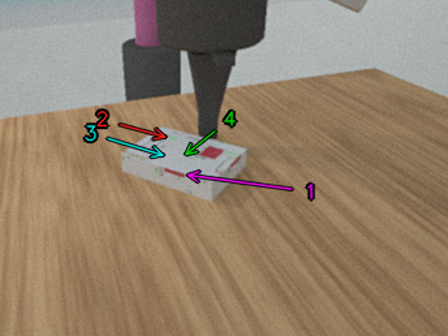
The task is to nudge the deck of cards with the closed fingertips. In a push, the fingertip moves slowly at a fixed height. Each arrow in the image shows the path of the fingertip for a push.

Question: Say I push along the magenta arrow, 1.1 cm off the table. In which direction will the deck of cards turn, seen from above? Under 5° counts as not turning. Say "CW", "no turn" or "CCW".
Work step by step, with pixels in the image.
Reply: The push goes from [291, 189] to [188, 175].
In the image, it goes mostly left.
The center of mass is at [183, 160].
The push's line passes below the center of mass.
Pushing left, below the center of mass, turns it clockwise.
Answer: CW
